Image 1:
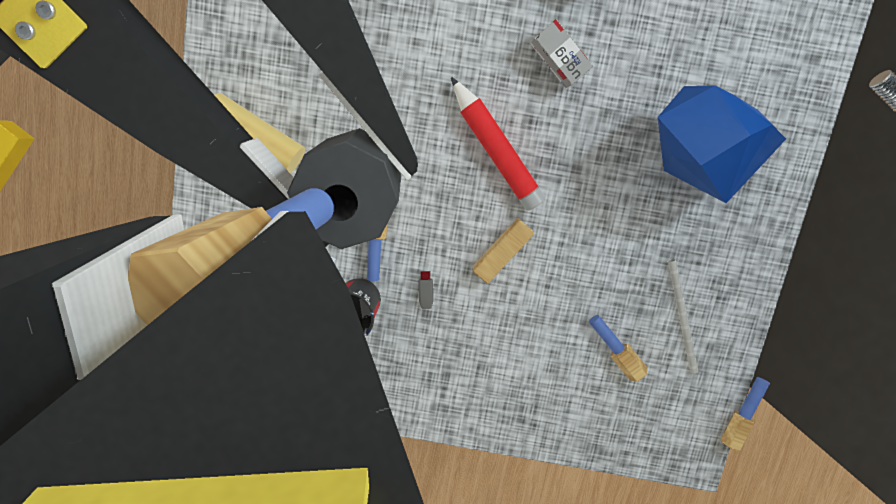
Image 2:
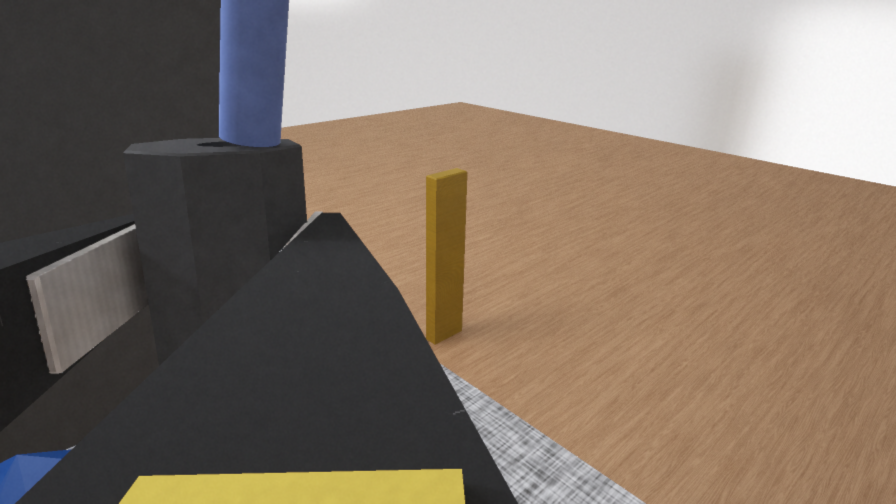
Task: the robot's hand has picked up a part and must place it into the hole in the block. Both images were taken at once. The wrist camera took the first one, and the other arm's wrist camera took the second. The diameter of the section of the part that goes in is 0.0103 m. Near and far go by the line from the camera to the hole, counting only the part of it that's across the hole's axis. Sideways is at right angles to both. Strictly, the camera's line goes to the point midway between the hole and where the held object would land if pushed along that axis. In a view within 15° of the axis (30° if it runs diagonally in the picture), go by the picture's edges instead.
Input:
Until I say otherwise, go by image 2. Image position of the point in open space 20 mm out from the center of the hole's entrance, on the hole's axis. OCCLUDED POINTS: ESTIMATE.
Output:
(214, 26)
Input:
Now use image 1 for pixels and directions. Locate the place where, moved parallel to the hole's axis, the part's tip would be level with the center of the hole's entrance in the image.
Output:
(316, 205)
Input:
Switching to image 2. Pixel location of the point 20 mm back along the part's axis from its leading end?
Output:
(255, 17)
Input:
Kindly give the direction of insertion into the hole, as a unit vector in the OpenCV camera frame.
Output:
[-0.01, 0.96, 0.29]
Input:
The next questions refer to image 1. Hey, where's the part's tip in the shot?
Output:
(315, 206)
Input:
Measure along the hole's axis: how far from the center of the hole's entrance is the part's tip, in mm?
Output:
1.3 mm
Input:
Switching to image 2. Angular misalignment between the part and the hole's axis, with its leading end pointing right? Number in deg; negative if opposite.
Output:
-7
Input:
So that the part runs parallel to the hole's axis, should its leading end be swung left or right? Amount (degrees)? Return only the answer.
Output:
right, 7°
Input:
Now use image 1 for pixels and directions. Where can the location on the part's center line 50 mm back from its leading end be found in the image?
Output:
(214, 268)
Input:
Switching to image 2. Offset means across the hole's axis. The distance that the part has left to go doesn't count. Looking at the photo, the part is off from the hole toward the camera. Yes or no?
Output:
Yes
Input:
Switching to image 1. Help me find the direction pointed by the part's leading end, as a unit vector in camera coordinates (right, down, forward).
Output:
[0.15, -0.32, 0.94]
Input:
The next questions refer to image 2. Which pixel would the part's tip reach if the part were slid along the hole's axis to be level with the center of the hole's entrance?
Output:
(250, 145)
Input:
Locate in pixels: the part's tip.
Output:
(250, 138)
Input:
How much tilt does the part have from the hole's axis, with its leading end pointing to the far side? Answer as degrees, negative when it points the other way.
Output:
10
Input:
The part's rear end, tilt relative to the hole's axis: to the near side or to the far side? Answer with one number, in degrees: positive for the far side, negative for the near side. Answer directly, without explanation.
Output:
-10
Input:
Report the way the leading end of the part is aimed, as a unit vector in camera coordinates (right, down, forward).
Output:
[-0.19, 0.90, 0.40]
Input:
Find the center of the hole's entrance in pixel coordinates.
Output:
(227, 143)
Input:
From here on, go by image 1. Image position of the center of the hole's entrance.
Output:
(339, 202)
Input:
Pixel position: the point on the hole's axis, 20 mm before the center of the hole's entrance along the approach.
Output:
(328, 220)
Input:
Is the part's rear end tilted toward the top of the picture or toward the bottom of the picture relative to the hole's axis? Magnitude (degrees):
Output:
down, 1°
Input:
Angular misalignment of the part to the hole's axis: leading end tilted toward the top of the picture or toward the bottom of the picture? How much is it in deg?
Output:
up, 1°
